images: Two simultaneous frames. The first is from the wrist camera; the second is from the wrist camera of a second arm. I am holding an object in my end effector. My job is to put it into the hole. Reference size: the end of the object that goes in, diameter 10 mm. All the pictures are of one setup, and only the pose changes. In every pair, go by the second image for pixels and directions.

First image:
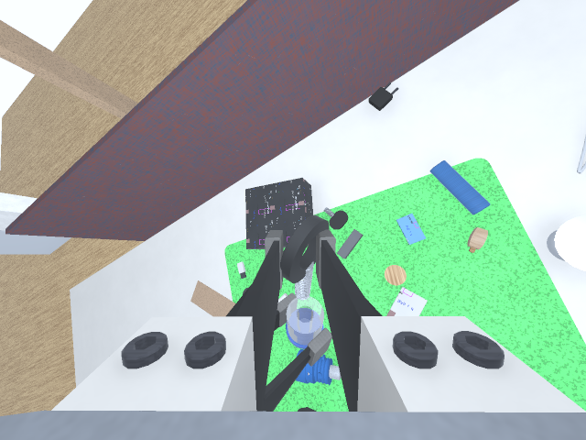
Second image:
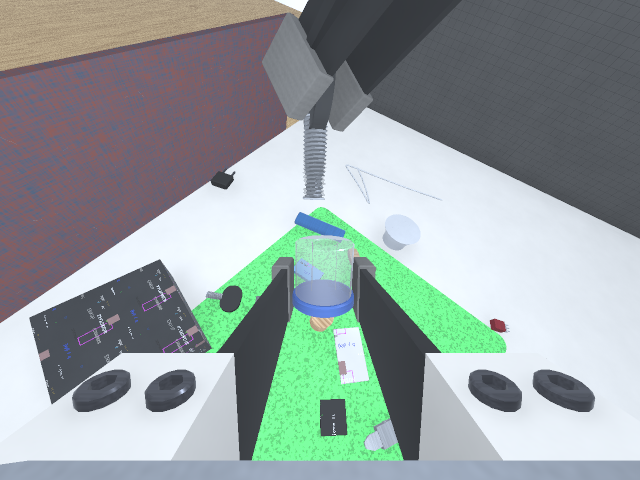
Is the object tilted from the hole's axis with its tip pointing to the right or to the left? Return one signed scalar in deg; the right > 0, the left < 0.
0

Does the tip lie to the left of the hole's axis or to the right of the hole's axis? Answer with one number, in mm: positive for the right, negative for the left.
-5.3

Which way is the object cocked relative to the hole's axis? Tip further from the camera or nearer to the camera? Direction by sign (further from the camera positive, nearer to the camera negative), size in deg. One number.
-2

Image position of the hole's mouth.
(324, 241)

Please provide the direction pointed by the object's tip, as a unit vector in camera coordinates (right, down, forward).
[-0.03, 0.98, 0.21]

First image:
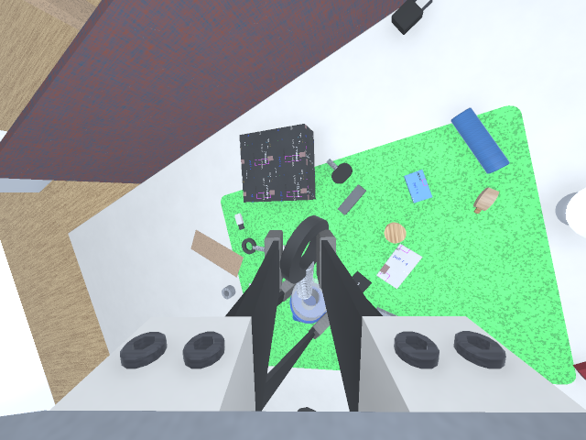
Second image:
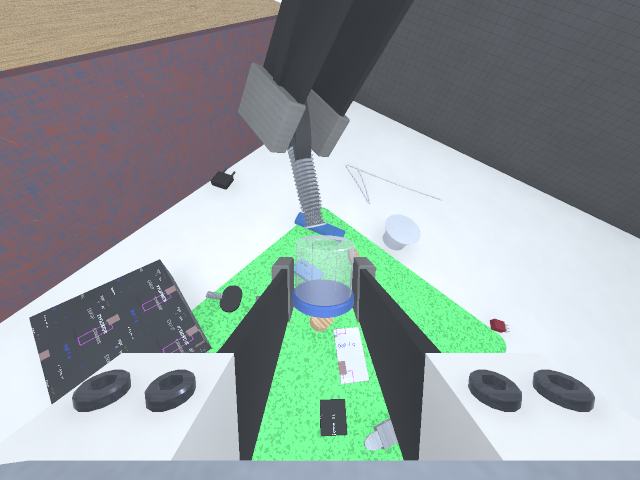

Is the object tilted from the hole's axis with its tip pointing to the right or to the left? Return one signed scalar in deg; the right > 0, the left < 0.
13

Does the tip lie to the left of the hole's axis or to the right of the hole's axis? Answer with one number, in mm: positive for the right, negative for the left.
-4.2

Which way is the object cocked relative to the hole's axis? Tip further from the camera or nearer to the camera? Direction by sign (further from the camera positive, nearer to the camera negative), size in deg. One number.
-10

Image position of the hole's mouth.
(324, 241)

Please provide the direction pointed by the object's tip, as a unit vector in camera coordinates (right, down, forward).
[0.20, 0.98, 0.08]

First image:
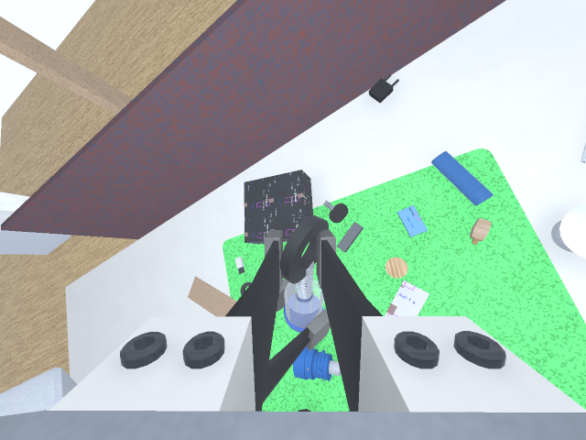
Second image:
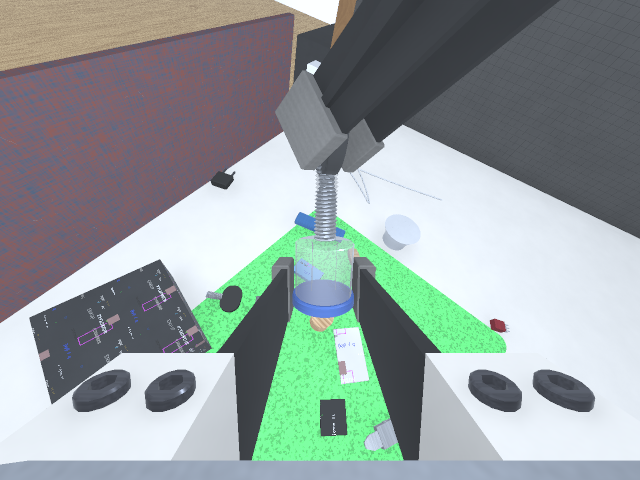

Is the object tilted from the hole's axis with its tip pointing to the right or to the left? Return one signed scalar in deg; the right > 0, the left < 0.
0

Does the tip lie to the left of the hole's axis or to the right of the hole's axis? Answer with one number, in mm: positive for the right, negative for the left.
0.0

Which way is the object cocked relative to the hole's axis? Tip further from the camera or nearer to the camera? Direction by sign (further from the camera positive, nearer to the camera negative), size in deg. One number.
0

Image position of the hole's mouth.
(324, 241)

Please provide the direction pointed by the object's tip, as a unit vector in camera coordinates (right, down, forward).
[-0.03, 0.97, 0.25]
